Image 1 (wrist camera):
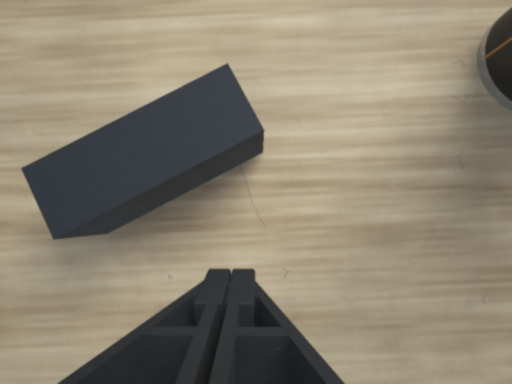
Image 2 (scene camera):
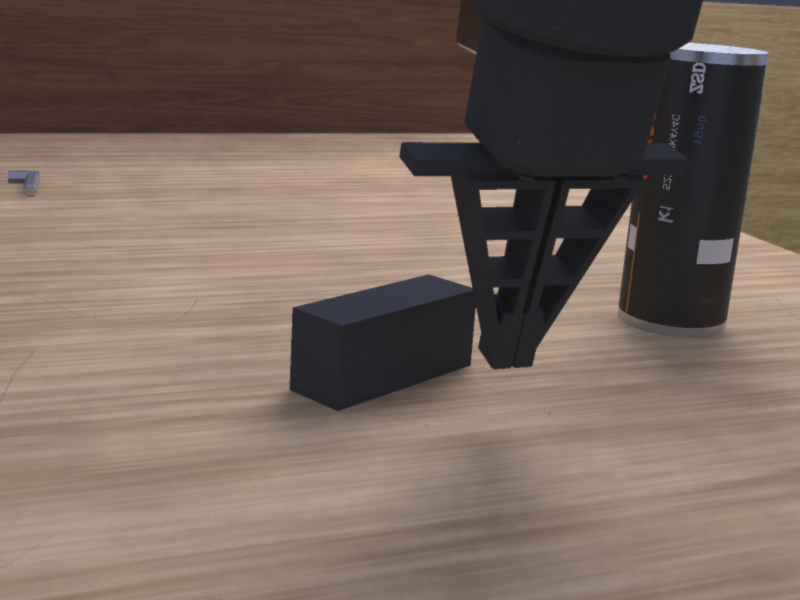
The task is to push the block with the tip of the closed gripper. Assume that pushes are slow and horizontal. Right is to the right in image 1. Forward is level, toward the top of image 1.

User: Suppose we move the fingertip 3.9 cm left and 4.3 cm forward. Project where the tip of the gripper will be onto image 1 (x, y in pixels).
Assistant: (127, 169)

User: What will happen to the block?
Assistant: It slides, and turns clockwise by about 30° (seen from above).

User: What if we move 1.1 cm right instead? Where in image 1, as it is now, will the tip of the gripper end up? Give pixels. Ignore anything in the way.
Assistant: (261, 288)

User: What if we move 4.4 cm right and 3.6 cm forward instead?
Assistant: (352, 189)
